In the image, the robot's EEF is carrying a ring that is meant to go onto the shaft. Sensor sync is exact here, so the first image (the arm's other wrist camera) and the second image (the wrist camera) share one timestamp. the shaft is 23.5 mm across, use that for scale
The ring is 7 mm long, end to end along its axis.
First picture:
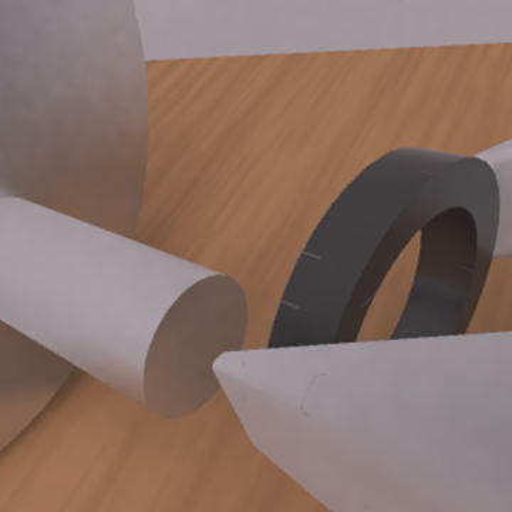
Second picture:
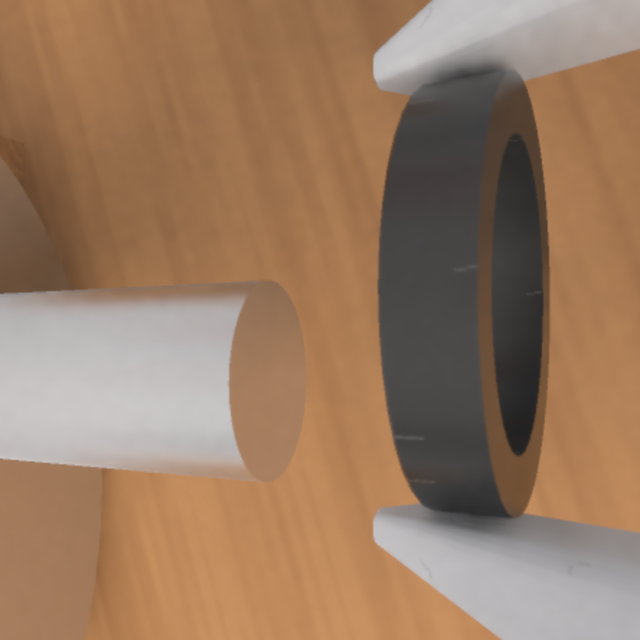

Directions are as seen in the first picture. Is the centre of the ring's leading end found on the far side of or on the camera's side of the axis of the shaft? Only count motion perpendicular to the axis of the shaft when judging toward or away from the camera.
Camera's side
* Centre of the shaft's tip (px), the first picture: [198, 349]
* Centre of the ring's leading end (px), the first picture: [358, 306]
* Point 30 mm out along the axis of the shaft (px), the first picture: [390, 442]
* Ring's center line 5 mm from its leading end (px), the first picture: [398, 320]
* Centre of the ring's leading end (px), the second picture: [436, 298]
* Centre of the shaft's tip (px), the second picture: [271, 381]
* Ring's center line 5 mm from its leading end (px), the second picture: [497, 296]
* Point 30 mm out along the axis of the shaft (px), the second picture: [570, 386]
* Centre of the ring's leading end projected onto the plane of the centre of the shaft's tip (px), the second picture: [230, 305]
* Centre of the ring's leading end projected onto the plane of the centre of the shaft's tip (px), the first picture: [227, 259]
